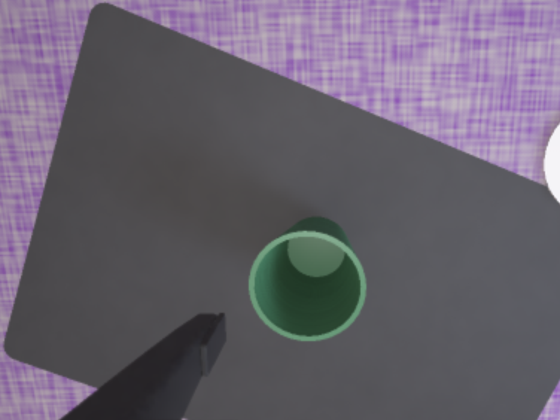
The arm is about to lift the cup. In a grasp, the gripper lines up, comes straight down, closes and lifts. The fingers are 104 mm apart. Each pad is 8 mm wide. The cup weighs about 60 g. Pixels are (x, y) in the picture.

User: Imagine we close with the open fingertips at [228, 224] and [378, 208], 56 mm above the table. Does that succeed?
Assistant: No
